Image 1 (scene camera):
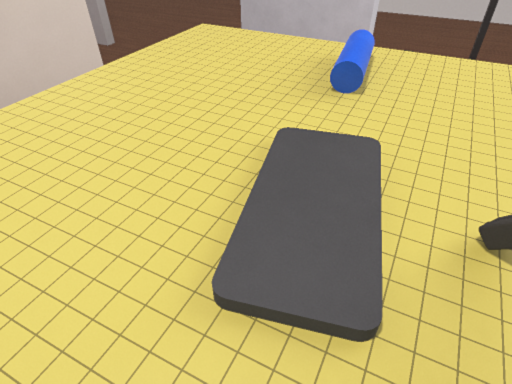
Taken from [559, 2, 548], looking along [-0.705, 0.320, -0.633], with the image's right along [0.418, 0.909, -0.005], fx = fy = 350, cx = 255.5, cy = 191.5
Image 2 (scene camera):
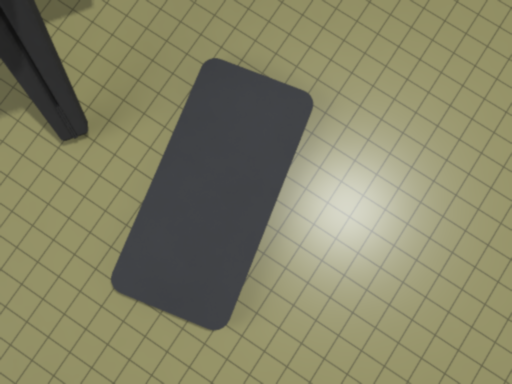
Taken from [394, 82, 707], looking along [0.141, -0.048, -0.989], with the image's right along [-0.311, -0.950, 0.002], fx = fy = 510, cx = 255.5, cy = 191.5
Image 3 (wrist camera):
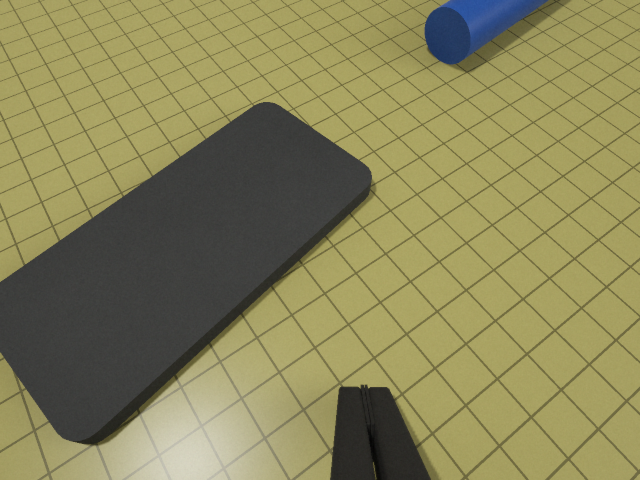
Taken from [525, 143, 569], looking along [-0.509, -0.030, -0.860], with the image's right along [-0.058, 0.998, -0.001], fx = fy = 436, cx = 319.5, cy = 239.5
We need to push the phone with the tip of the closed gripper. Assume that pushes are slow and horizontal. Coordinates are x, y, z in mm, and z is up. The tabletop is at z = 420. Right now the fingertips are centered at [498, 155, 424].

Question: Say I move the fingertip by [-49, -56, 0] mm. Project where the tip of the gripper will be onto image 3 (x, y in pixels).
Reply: [216, 257]

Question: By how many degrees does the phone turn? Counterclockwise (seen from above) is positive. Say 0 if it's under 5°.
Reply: 0

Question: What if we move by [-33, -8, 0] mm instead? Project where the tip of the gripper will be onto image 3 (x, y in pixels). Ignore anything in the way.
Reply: [342, 302]
